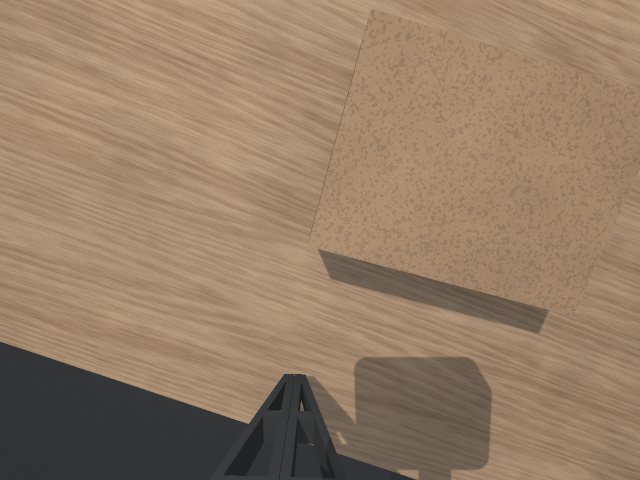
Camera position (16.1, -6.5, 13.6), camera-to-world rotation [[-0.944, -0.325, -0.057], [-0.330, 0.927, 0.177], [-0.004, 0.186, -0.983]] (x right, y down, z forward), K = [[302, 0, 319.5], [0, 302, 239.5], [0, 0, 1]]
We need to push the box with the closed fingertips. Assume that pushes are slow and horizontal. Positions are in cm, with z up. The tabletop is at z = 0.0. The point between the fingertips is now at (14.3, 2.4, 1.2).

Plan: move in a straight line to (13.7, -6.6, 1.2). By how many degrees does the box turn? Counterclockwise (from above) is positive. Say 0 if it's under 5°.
-14
